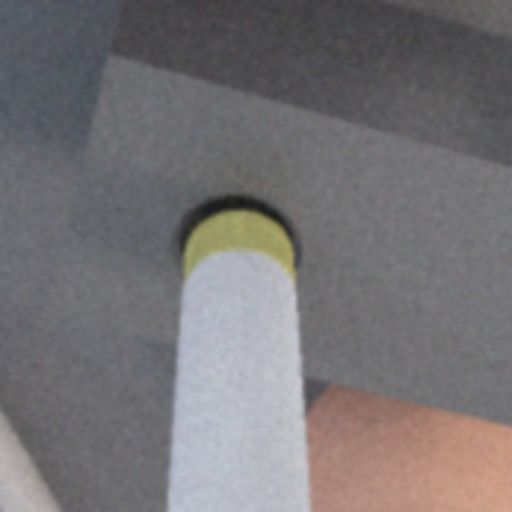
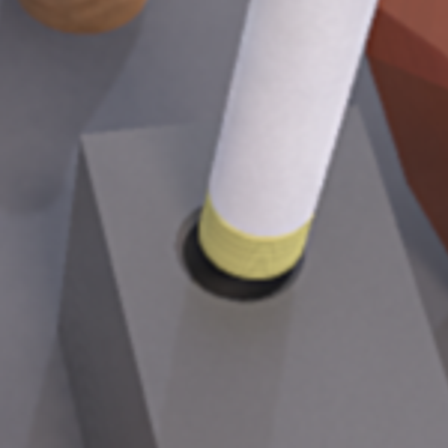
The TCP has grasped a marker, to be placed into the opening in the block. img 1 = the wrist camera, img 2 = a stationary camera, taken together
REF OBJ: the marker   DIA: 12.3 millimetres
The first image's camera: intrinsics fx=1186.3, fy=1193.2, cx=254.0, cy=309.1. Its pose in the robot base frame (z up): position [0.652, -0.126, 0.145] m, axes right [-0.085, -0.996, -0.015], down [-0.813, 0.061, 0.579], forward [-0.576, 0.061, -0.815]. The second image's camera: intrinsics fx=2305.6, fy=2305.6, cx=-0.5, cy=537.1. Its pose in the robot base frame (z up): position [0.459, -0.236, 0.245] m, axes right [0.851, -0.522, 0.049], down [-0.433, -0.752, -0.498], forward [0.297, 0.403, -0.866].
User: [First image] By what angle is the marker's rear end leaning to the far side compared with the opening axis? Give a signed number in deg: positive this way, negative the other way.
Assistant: 0
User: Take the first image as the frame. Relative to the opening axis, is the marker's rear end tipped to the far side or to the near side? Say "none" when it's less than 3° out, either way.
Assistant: none
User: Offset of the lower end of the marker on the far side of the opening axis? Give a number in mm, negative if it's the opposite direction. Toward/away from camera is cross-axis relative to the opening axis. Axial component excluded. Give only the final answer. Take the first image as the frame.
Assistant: -1
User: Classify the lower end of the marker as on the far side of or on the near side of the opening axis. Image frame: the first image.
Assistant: Near side
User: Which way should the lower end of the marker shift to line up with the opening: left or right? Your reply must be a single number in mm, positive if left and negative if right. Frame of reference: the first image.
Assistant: 0
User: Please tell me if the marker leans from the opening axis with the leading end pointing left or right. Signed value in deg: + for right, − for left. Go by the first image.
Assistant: -1
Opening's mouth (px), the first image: (236, 250)
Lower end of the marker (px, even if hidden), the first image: (239, 253)
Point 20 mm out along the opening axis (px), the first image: (231, 356)
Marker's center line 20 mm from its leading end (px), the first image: (239, 361)
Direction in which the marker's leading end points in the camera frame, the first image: [-0.01, -0.58, 0.81]
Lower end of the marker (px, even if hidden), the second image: (250, 239)
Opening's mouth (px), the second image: (240, 249)
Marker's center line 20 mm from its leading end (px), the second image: (278, 131)
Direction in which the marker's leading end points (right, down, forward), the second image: [-0.06, 0.48, 0.88]
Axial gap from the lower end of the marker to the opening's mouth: 2 mm
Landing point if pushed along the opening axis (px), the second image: (248, 249)
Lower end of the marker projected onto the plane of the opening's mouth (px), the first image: (239, 244)
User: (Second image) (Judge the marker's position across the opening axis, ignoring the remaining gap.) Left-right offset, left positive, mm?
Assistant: -1 mm
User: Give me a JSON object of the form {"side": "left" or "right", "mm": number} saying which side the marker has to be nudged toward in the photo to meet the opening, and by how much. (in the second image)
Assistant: {"side": "left", "mm": 1}
